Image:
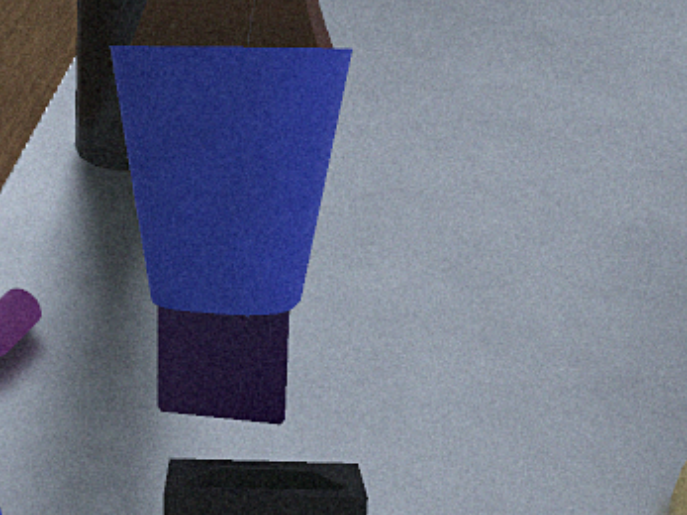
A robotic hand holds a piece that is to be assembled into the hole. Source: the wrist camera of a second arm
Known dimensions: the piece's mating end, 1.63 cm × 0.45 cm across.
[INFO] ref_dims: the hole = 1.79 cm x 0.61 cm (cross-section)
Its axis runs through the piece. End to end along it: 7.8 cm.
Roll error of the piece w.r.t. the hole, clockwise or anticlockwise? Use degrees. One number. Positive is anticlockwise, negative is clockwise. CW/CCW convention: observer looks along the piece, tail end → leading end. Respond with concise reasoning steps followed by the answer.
Across its leading end, its midline runs from [167, 406] to [282, 419]
Matched to the hole, that would run from [164, 411] to [284, 414]
So it's rolled about 15° clockwise
Answer: -15

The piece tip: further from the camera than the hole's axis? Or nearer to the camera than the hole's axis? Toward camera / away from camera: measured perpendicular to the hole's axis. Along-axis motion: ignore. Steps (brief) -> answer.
Leading end at [224, 412], hole at [264, 477]
Gap along the axis ≈ 2.9 mm
Pushed straight in, it lands at [223, 434]
Its miss has a component of 41.3 px further from the camera
Scale that way ≈ 2.99 px/mm
Offset = 41.3 / 2.99 = 13.8 mm
Answer: Further

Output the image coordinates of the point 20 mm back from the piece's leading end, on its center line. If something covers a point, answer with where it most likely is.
[227, 253]

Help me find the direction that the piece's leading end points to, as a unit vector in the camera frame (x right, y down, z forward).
[-0.01, 0.95, 0.30]

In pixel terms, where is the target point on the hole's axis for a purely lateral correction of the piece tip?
[265, 453]
